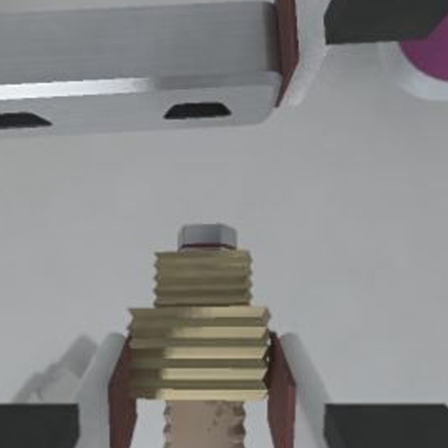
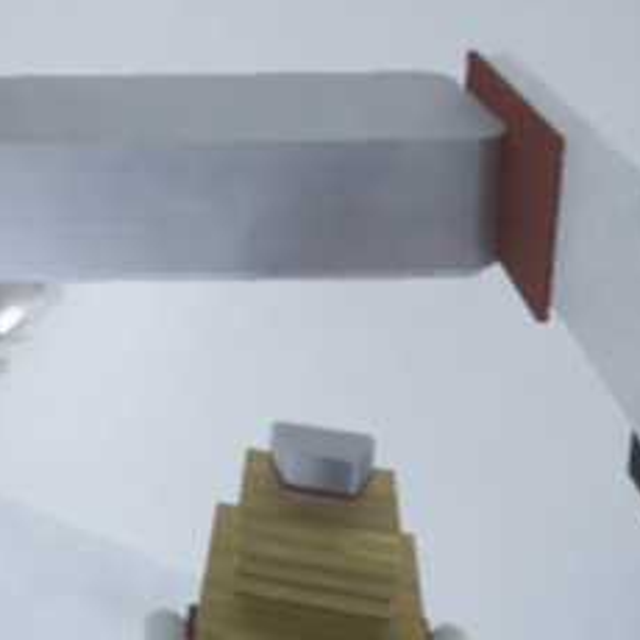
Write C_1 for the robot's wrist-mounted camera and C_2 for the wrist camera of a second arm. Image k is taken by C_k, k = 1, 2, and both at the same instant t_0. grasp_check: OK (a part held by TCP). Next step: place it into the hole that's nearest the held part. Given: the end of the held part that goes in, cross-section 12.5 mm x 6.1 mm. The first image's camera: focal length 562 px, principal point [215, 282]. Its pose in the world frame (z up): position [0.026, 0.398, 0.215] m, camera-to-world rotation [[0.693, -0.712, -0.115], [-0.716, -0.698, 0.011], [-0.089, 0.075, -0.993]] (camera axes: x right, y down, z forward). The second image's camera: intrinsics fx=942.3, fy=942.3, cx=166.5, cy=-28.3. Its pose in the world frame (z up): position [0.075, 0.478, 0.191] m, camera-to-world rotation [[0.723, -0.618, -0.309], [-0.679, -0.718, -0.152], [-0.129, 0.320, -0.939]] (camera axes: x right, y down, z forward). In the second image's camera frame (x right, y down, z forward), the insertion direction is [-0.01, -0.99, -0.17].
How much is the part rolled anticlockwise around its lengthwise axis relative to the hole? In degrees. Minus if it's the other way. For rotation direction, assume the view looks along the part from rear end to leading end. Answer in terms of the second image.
9
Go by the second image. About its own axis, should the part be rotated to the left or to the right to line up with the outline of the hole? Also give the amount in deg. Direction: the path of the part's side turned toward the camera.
right, 9°
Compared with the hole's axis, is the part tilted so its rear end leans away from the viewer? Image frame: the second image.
no
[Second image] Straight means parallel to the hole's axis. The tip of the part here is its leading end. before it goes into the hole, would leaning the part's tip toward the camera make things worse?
no
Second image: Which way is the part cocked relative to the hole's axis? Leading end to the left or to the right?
right
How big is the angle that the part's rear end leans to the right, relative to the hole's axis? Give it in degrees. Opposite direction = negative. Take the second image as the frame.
-3
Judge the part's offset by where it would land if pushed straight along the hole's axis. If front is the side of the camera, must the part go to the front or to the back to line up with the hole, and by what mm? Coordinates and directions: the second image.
To the back, 1.9 mm.
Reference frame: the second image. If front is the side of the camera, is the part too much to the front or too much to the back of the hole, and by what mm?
Too much to the front, 1.9 mm.
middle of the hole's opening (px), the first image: [197, 110]
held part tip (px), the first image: [205, 227]
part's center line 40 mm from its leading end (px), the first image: [204, 429]
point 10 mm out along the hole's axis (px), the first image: [200, 156]
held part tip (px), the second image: [323, 441]
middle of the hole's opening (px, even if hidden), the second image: [323, 234]
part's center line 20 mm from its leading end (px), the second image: [310, 596]
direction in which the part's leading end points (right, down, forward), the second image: [0.06, -0.99, -0.11]
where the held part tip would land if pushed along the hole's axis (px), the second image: [326, 241]
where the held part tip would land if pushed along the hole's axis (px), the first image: [197, 107]
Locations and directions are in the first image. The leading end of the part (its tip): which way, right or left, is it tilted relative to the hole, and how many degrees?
Right, 4°
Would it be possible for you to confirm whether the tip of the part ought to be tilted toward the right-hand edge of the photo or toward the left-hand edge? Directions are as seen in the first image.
It ought to be tilted toward the left-hand edge.
